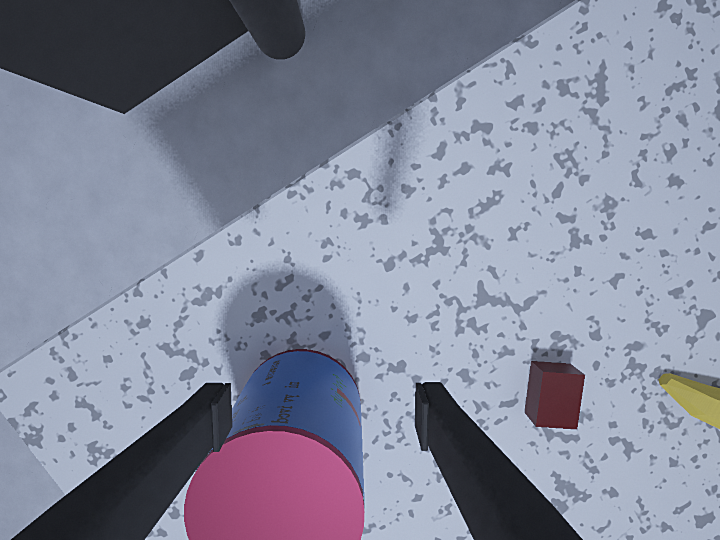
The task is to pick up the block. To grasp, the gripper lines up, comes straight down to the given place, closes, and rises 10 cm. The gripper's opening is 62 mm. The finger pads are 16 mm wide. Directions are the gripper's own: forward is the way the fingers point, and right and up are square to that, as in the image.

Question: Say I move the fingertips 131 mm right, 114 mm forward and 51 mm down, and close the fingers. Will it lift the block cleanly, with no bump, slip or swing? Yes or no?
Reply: No
